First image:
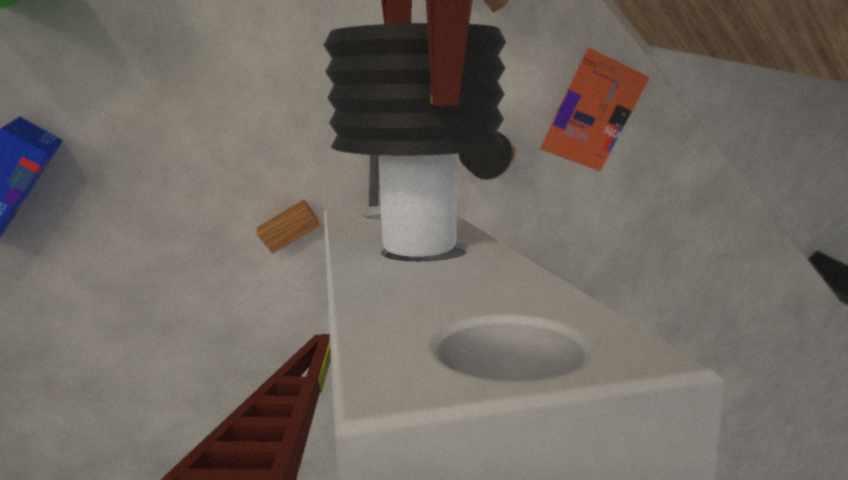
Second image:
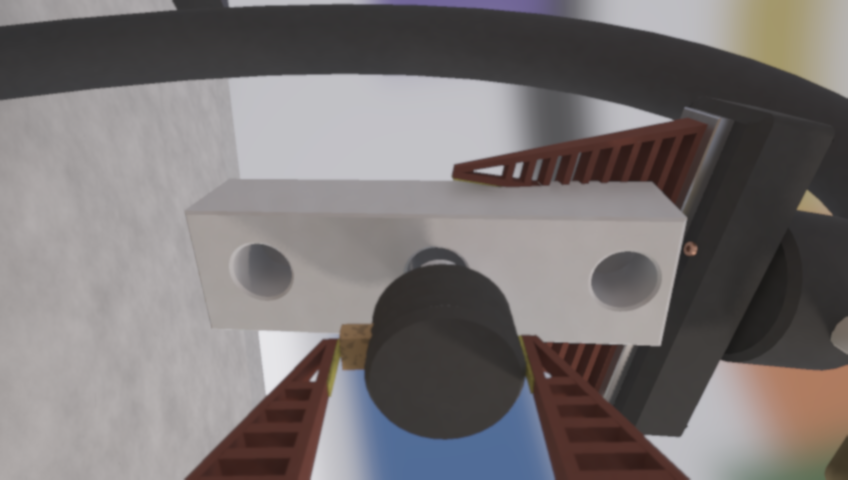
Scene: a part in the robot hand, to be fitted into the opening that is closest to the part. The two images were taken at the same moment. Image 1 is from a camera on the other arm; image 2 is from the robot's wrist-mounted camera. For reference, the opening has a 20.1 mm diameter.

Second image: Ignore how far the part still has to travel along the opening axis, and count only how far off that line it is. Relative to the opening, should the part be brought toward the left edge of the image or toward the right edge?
It should be brought toward the left edge.
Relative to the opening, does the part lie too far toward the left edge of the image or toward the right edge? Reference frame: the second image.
It lies too far toward the right edge.
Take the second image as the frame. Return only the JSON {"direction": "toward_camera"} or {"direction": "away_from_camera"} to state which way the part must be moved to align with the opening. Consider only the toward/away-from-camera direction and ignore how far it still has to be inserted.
{"direction": "toward_camera"}
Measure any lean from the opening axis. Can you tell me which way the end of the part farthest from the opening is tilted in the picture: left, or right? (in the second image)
Right
